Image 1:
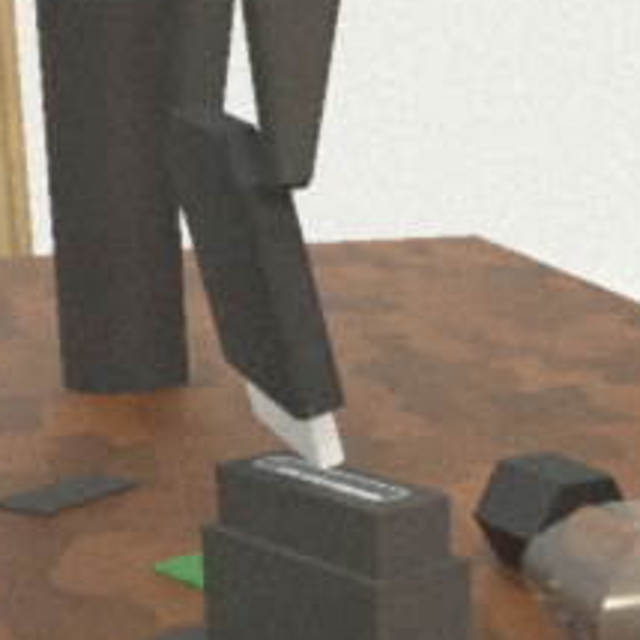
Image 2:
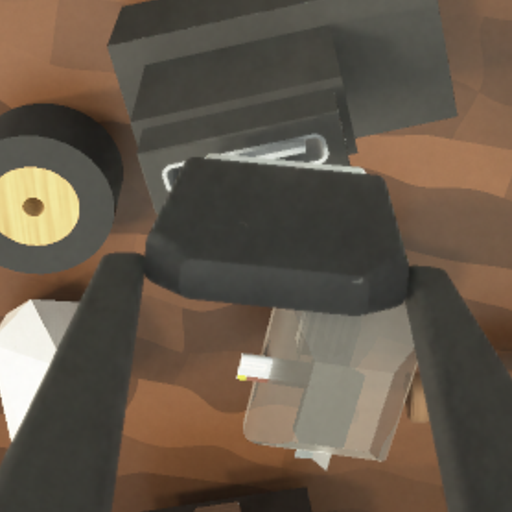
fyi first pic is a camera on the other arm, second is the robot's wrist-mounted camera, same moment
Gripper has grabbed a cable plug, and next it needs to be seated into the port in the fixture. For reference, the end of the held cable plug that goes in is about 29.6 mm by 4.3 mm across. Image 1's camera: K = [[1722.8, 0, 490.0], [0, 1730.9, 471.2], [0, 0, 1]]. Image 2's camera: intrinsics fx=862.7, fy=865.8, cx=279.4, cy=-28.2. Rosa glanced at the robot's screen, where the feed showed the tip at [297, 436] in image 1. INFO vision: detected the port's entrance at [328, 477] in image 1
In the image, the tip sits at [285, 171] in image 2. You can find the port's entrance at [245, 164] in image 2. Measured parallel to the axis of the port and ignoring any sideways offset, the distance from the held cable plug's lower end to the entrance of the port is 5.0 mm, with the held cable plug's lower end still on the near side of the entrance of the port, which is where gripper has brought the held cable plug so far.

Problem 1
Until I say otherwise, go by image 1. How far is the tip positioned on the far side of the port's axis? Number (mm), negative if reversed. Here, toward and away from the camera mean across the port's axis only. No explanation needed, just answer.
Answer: 6.1
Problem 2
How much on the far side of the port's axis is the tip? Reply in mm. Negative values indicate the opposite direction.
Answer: 6.1
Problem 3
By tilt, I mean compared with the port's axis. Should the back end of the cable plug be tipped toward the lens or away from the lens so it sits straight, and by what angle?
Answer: Away from the lens, 10°
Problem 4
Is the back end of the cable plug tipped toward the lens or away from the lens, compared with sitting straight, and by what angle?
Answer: Toward the lens, 10°
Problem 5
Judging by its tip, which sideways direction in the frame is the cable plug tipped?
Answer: Right
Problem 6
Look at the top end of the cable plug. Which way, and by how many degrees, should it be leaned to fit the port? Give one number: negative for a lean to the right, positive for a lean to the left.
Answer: -12°
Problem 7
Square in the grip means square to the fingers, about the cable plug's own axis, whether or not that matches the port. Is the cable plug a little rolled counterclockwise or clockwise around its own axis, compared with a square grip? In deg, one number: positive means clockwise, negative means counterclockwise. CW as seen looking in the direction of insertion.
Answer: 1
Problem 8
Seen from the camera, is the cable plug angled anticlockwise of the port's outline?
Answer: No
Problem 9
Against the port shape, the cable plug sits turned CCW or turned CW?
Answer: CW
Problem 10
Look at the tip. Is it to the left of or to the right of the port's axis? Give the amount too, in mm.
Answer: 4.3 mm left
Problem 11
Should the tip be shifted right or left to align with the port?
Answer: right
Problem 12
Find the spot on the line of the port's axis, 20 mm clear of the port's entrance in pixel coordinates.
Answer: [323, 344]
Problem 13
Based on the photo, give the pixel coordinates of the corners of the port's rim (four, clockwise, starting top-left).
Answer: [254, 462], [280, 457], [407, 493], [380, 500]
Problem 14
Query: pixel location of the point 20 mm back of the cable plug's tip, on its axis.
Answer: [264, 314]
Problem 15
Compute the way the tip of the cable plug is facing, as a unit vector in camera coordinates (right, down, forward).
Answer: [0.20, 0.88, 0.43]
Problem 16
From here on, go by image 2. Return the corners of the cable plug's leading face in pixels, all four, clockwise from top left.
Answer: [206, 152], [365, 167], [363, 190], [204, 174]
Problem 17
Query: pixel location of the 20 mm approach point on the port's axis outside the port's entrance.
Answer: [245, 227]
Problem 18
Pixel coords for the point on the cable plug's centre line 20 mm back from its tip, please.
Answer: [281, 208]
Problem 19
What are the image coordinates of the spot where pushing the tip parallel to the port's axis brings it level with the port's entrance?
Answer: [283, 157]
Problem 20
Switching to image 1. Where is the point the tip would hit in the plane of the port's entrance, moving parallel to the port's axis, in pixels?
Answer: [299, 468]
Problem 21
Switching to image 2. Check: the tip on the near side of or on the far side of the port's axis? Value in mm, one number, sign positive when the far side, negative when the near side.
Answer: -1.2
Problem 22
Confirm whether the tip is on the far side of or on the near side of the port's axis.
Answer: near side
